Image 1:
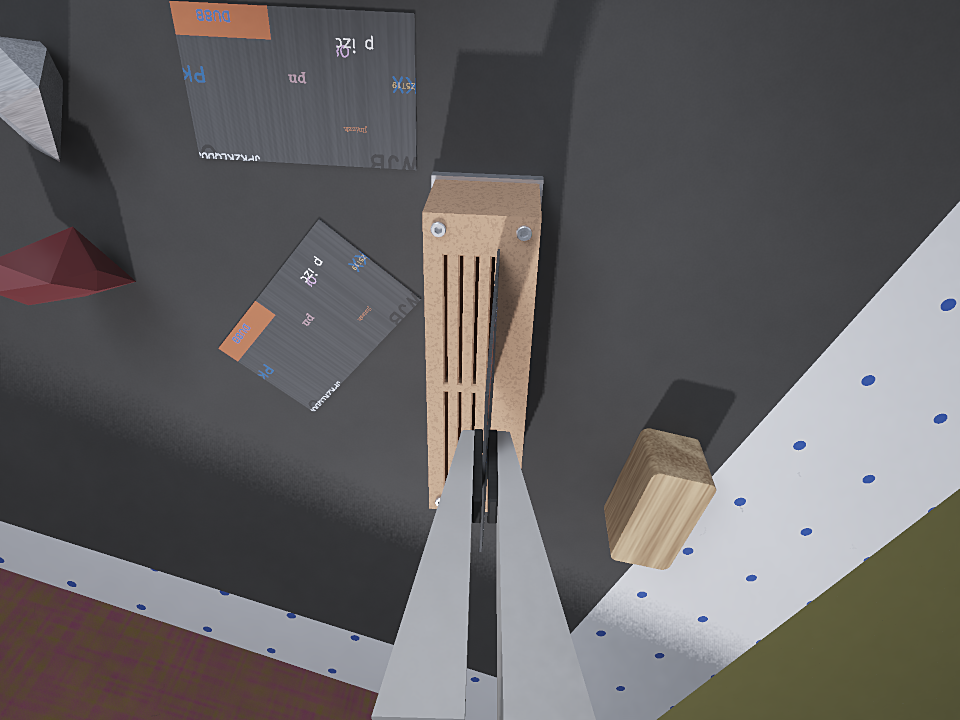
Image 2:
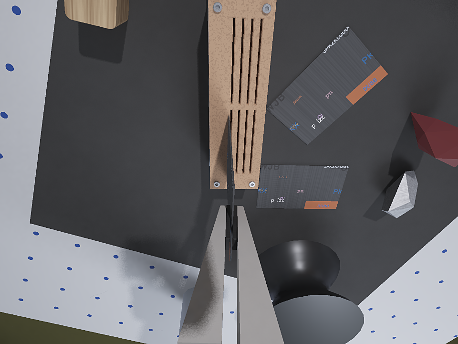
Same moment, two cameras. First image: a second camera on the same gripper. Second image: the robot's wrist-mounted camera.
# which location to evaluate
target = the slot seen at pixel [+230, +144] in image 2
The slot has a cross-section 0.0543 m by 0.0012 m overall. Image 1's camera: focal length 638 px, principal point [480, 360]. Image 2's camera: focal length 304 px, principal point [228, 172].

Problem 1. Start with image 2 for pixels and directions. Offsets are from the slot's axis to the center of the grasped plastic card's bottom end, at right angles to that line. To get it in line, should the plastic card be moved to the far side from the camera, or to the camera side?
To the camera side, 4 mm.
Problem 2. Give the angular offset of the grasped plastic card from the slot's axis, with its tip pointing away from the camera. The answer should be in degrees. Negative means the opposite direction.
0
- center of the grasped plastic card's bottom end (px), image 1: [495, 317]
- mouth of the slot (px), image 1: [490, 325]
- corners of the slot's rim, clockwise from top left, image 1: [491, 260], [495, 260], [490, 383], [486, 383]
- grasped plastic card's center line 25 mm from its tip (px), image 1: [492, 353]
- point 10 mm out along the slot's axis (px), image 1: [489, 339]
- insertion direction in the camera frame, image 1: [0.06, -0.54, 0.84]
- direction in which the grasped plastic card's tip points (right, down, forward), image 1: [0.06, -0.54, 0.84]
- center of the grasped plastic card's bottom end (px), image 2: [227, 148]
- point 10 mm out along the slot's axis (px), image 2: [230, 150]
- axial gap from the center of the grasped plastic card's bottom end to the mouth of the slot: 0 mm
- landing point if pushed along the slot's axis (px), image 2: [227, 148]
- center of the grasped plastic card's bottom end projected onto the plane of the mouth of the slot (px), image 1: [495, 317]
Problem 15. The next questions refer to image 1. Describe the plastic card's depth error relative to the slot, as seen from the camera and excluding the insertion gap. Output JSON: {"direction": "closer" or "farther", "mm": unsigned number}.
{"direction": "closer", "mm": 4}
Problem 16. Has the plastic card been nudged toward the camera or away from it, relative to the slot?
Toward it
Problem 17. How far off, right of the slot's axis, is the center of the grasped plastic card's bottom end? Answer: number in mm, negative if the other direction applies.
2
